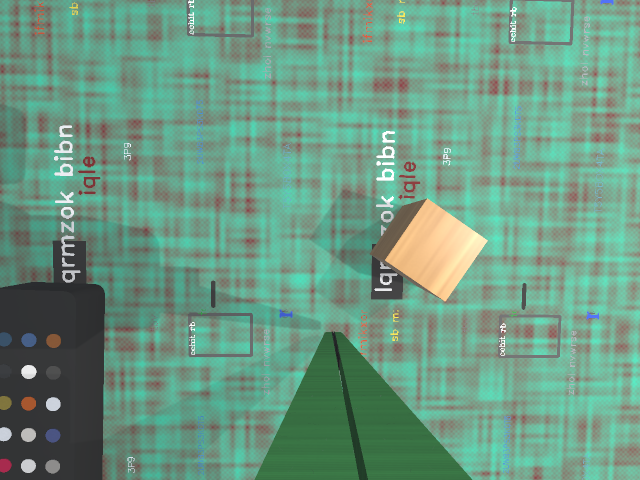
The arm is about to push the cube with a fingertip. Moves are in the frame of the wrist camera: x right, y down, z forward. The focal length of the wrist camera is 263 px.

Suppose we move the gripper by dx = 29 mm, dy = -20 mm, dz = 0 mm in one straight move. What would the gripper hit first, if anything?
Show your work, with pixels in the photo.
Path of the gripper's tip: [333, 335] to [386, 298]
Height above the table: 9 mm to 9 mm
Nothing is in the way.
Answer: Nothing

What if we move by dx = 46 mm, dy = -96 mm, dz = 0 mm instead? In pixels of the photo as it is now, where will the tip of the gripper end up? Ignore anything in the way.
[418, 156]
